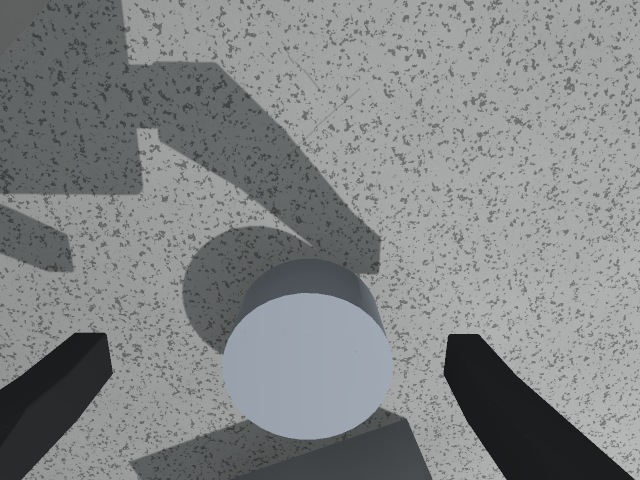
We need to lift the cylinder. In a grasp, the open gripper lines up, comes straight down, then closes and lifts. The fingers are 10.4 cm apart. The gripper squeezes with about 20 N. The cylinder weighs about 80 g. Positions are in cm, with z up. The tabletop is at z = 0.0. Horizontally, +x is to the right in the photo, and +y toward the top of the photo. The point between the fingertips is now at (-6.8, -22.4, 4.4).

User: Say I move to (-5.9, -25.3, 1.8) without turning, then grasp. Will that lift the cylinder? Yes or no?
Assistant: Yes

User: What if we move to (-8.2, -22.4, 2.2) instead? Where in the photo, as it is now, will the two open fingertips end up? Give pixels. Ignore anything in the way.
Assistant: (97, 320) and (388, 322)

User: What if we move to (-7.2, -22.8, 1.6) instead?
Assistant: (134, 321) and (411, 322)

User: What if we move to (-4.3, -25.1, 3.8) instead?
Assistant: (203, 411) and (505, 411)

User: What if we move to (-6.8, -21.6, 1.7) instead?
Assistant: (140, 293) and (425, 295)

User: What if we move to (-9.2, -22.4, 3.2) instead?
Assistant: (53, 334) and (363, 335)

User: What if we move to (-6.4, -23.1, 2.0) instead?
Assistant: (151, 333) and (433, 334)

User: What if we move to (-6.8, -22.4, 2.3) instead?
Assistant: (137, 321) and (428, 322)
